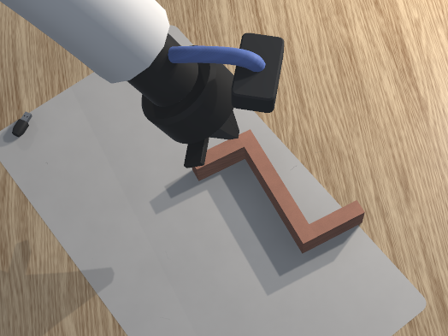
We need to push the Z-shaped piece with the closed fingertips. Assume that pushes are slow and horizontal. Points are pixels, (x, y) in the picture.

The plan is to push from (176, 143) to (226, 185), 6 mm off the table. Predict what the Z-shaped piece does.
It slides, and turns counterclockwise by about 10° (seen from above).
